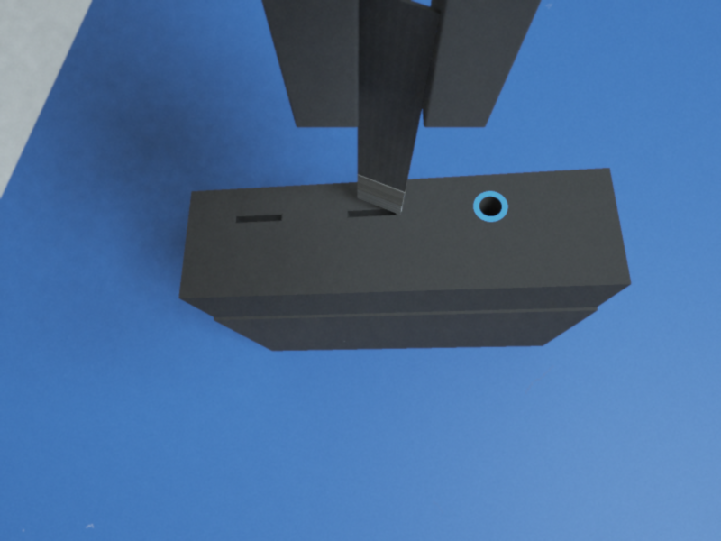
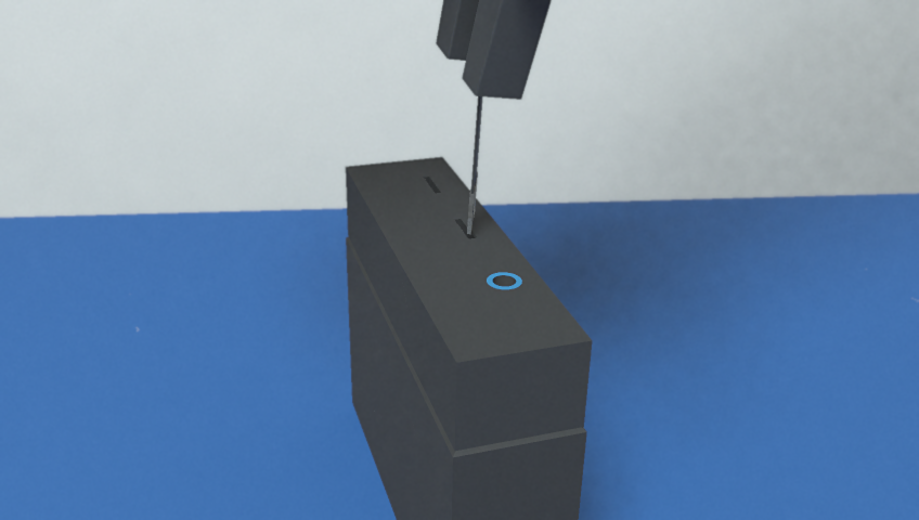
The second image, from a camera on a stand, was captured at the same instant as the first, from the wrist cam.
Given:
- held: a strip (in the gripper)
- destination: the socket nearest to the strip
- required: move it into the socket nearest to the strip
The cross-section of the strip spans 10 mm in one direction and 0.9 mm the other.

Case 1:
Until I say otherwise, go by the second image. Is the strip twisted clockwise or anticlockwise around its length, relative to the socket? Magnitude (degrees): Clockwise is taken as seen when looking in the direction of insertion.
clockwise, 23.4 degrees
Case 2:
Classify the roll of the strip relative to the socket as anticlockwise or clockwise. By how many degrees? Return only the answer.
clockwise, 23.4 degrees
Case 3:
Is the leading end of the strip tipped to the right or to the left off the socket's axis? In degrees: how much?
left, 2.3 degrees
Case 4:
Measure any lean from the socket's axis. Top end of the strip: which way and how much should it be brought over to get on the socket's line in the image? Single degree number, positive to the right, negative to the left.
-2.3°
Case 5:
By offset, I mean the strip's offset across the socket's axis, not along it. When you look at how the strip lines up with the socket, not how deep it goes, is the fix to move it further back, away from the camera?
Yes
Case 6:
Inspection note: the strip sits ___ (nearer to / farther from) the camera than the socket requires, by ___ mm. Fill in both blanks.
Nearer to, 2 mm
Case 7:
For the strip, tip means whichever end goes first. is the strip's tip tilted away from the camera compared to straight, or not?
yes
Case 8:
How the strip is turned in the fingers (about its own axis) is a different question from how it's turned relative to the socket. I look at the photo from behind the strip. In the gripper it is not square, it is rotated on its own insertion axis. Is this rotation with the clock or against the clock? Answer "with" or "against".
with
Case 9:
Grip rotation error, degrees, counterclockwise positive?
-23.4°
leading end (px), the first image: (379, 204)
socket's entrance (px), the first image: (371, 212)
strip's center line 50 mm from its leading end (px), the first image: (397, 15)
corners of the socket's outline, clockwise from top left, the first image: (347, 210), (395, 208), (395, 214), (347, 216)
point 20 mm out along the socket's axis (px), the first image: (361, 165)
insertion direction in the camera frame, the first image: [0.12, 0.31, 0.94]
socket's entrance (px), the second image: (464, 227)
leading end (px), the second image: (471, 222)
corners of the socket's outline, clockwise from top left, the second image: (454, 218), (460, 217), (475, 237), (469, 238)
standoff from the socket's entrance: 2 mm
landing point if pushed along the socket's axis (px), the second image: (470, 231)
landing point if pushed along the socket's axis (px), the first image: (380, 208)
